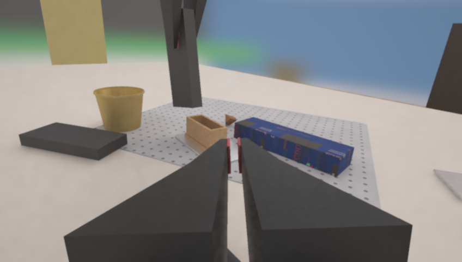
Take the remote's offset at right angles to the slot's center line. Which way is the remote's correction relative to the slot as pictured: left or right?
Right
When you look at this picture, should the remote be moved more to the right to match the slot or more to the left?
right
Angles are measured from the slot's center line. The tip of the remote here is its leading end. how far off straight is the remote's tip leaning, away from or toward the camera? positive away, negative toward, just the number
-10.3°
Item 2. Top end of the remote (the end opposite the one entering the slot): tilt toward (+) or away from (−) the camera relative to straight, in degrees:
-10.3°
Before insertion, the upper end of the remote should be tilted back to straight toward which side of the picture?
Right
